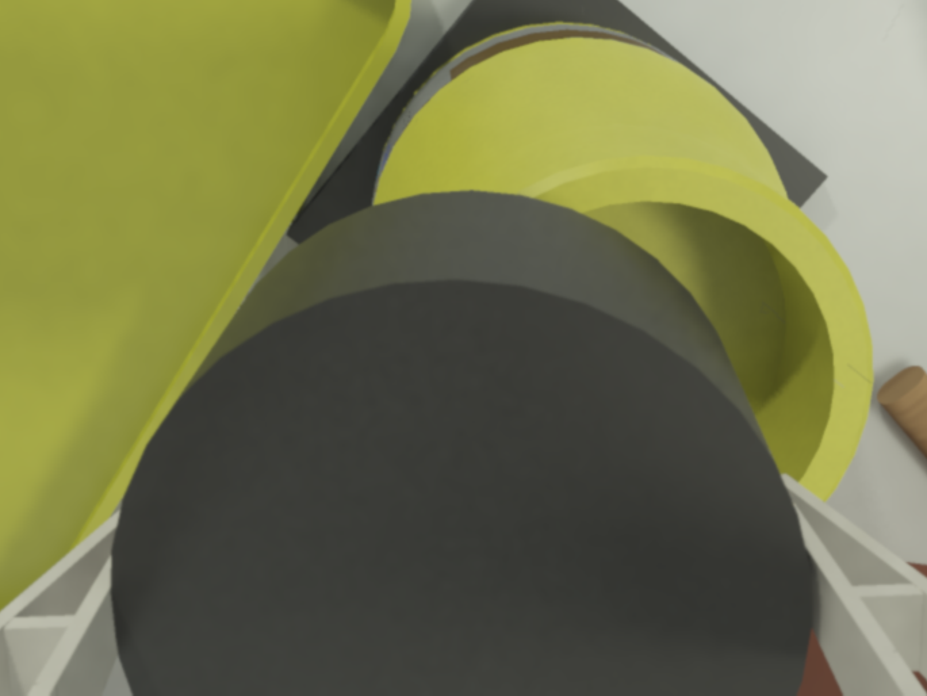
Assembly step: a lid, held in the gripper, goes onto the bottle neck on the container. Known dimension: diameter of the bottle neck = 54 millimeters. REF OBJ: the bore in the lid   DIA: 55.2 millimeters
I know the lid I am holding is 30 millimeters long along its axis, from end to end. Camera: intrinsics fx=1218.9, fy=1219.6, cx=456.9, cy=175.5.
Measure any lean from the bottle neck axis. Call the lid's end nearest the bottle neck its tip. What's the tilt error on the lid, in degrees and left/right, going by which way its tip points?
4.6° right
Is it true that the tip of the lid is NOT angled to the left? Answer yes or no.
yes
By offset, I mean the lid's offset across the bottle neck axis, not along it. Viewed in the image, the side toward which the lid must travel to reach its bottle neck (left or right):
Right
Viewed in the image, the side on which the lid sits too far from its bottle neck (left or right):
Left
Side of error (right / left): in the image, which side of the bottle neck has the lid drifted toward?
Left
